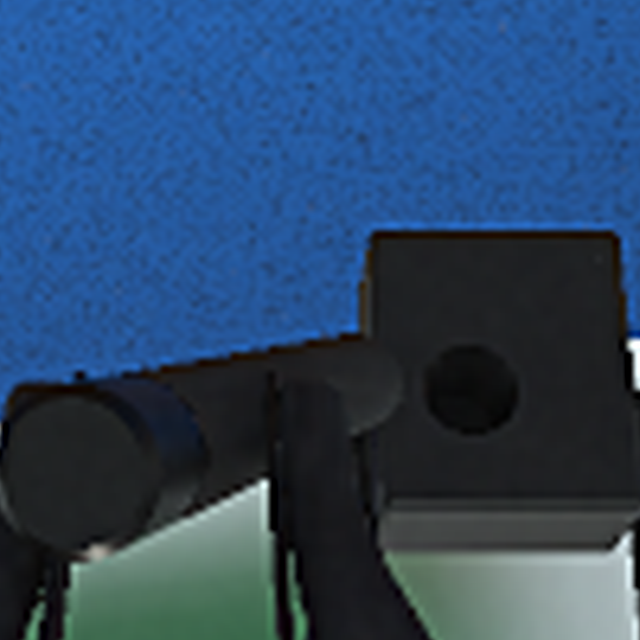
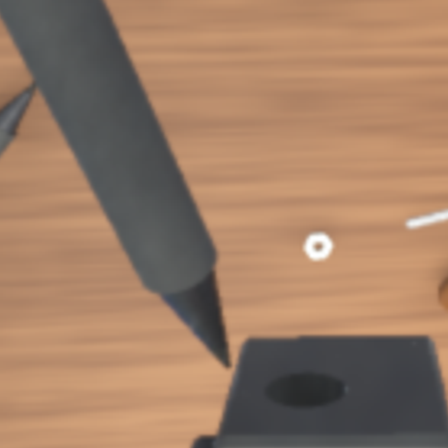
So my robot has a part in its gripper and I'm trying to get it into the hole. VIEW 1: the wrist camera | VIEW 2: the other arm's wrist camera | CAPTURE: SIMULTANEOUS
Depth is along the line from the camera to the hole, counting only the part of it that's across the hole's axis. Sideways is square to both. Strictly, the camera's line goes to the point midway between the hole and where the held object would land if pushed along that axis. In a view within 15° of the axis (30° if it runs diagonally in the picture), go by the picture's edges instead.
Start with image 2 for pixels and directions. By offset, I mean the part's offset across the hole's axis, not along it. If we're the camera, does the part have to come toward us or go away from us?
toward us

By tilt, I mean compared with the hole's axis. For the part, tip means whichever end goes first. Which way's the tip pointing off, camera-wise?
Away from the camera.

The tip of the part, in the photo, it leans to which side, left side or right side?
right

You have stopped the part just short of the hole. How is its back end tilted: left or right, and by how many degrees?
Left, 16°
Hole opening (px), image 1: (470, 389)
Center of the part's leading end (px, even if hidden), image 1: (380, 372)
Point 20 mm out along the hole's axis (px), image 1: (488, 343)
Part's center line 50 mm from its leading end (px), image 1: (316, 393)
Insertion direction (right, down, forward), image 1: [0.06, 0.43, 0.90]
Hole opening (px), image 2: (305, 389)
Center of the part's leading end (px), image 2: (228, 366)
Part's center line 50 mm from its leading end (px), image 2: (108, 122)
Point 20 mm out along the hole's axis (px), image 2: (301, 279)
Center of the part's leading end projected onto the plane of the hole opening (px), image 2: (229, 387)
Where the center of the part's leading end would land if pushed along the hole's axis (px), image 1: (378, 381)

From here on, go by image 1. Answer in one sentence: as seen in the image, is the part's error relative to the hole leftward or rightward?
Its error is leftward.

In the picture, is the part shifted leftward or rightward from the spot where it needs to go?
It's shifted leftward.
